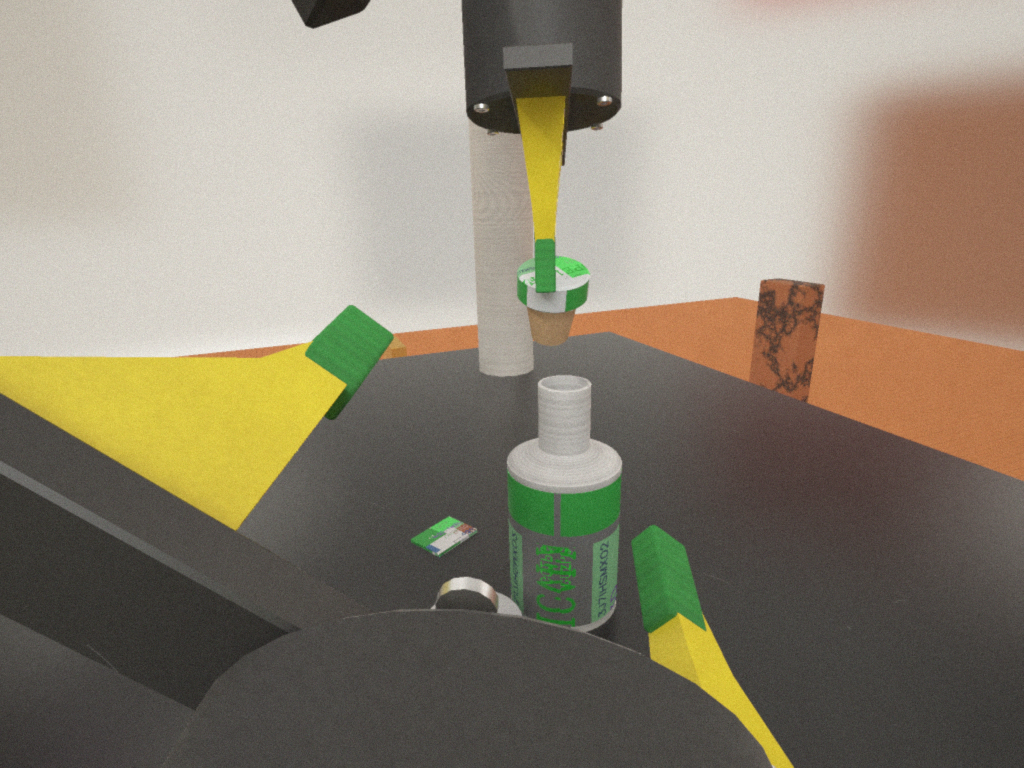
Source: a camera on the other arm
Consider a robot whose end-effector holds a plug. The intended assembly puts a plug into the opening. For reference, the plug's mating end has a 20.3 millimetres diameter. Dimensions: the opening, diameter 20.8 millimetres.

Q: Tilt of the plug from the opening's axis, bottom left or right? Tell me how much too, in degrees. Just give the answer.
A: 3° left

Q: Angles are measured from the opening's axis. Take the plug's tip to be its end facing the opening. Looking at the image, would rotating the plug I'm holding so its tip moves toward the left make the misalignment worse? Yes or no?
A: Yes
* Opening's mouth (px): (564, 382)

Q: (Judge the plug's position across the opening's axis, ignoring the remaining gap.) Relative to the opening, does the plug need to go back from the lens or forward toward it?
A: Back from the lens, 5.1 mm.

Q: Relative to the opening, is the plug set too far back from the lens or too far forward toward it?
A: Too far forward toward the lens, 5.1 mm.
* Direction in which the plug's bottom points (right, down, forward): [-0.01, 0.78, 0.63]
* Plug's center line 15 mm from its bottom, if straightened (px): (549, 299)
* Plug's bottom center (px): (549, 335)
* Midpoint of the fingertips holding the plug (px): (546, 290)
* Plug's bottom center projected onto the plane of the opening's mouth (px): (549, 386)

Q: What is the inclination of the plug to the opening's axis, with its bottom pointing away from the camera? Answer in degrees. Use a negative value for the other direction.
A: 21

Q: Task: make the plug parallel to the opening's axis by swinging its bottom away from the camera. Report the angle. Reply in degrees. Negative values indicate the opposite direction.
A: -21
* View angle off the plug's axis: 56°
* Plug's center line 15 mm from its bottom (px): (551, 304)
